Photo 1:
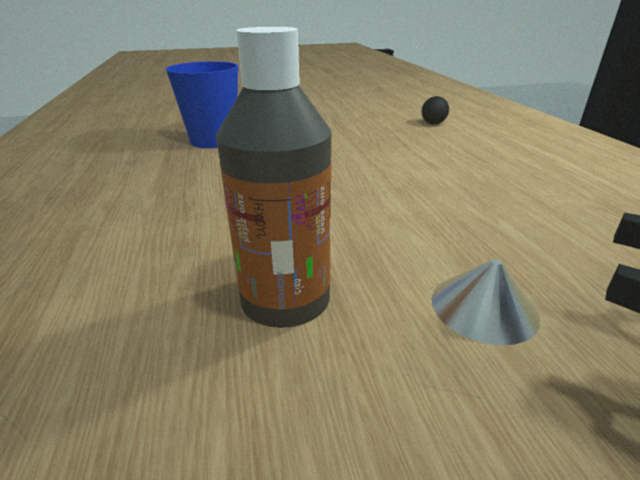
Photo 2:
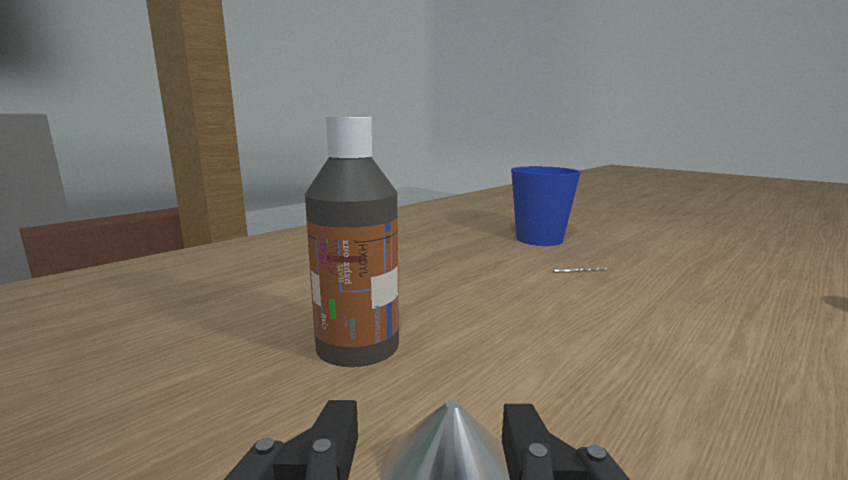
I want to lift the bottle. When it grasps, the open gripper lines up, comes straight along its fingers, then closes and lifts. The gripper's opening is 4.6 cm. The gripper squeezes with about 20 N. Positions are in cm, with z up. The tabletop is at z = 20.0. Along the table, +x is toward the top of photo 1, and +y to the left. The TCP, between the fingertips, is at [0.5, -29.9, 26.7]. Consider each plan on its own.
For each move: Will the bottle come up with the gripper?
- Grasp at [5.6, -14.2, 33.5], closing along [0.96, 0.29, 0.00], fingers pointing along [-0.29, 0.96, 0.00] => No.
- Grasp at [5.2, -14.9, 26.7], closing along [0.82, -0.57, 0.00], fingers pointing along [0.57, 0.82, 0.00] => No.
